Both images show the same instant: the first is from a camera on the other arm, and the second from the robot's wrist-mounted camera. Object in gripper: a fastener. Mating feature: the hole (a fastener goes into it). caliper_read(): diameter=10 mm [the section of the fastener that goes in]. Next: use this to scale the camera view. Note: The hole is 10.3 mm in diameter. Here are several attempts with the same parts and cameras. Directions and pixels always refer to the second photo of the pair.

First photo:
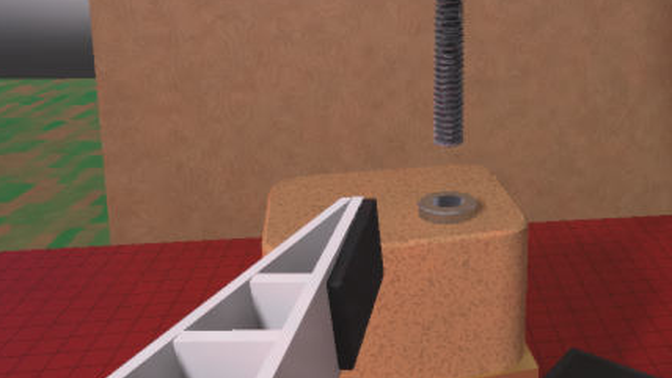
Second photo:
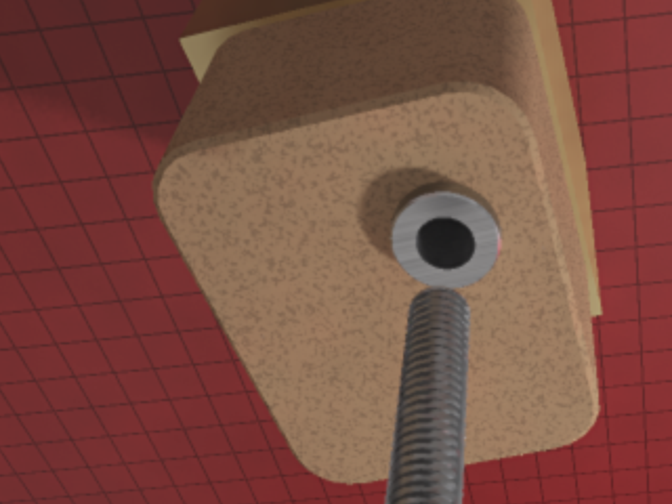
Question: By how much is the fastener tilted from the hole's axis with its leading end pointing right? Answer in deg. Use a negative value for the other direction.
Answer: 0

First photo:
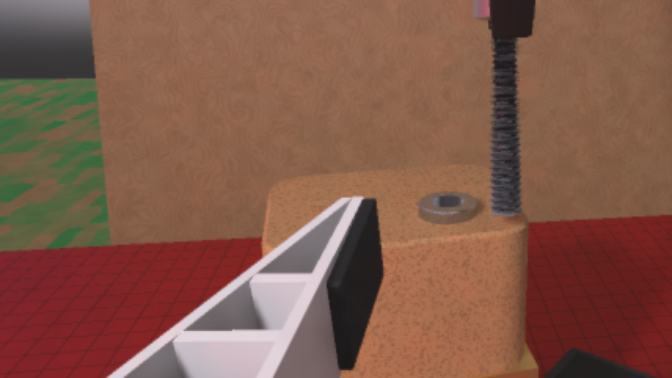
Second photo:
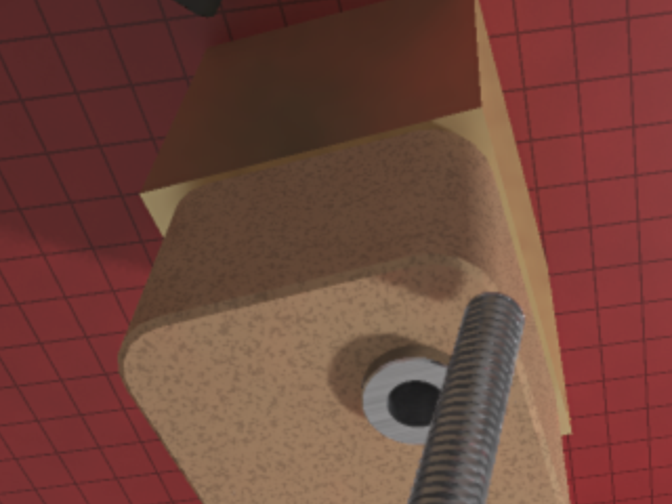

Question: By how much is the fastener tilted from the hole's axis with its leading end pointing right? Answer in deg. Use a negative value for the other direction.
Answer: 11

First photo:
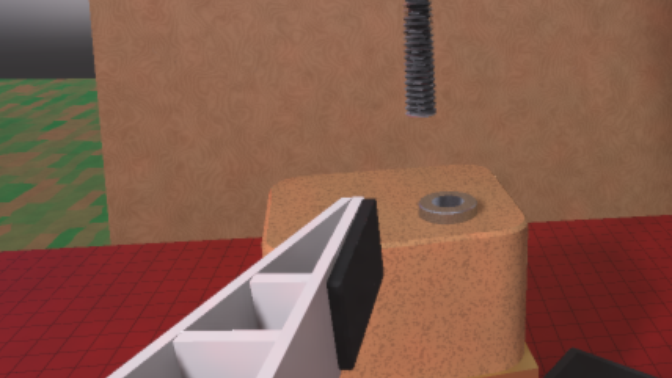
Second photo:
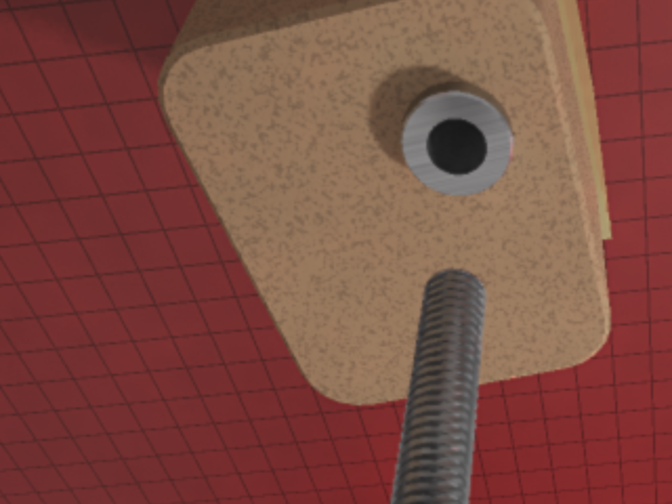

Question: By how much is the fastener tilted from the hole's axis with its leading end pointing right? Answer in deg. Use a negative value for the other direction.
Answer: 2

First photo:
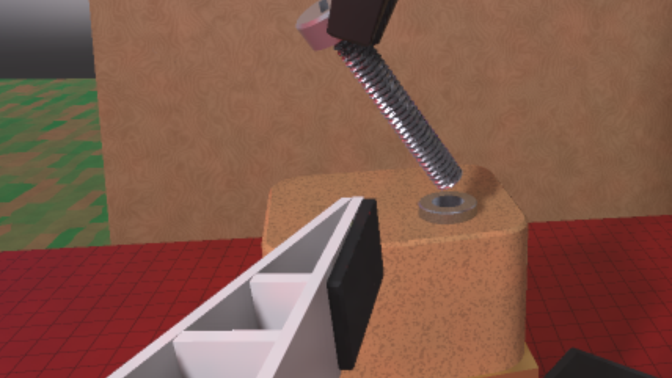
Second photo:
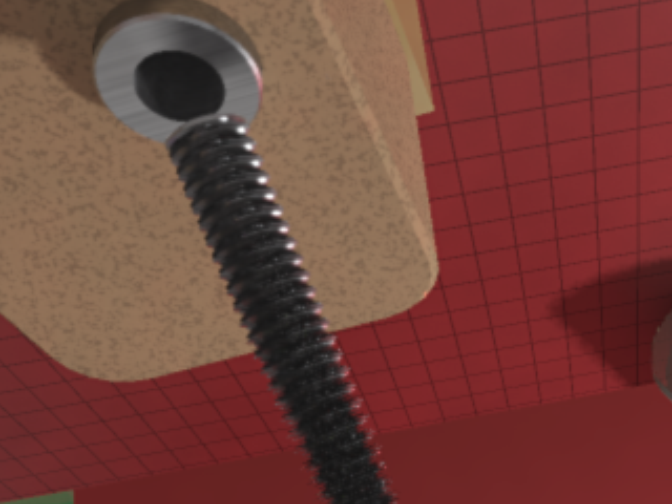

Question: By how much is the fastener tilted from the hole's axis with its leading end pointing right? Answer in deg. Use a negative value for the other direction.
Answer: -22

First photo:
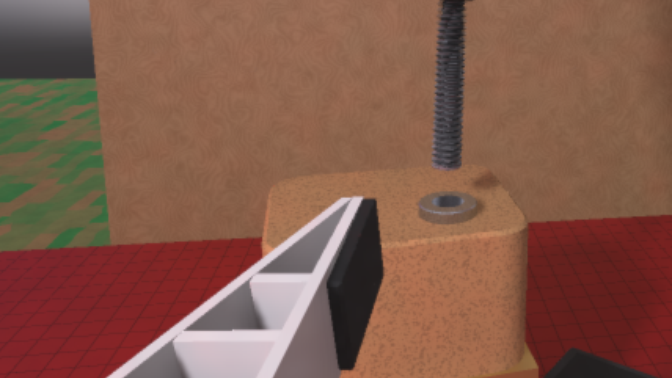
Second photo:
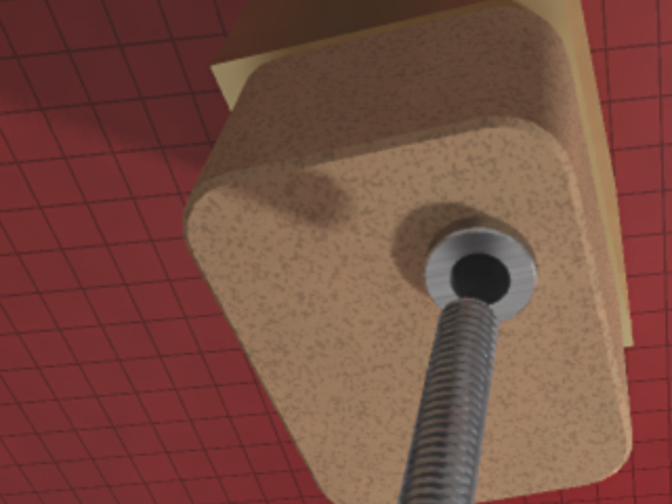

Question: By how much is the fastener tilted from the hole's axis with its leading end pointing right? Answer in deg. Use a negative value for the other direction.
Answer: 3
